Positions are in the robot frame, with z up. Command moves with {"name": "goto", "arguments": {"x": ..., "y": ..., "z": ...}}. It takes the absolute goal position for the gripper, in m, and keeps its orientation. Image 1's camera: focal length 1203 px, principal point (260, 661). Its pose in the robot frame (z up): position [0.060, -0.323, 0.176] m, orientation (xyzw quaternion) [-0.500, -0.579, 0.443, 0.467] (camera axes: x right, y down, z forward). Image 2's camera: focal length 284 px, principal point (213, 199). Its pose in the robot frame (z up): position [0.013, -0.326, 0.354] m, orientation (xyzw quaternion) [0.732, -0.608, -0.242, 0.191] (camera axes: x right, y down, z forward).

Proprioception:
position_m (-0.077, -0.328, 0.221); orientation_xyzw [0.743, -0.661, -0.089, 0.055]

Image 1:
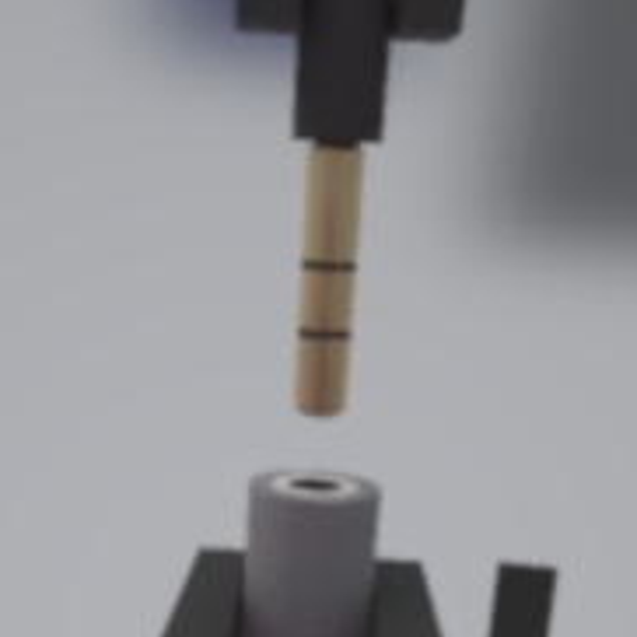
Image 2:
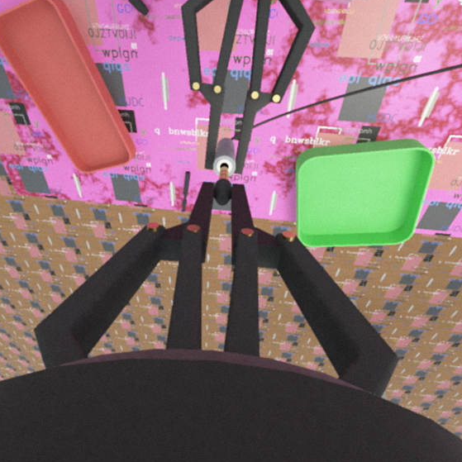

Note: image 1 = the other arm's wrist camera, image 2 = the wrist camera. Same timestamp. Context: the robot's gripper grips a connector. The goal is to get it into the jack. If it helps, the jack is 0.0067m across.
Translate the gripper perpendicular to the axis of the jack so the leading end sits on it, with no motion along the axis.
{"name": "goto", "arguments": {"x": -0.077, "y": -0.328, "z": 0.221}}

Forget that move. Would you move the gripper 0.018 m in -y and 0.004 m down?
{"name": "goto", "arguments": {"x": -0.077, "y": -0.346, "z": 0.217}}
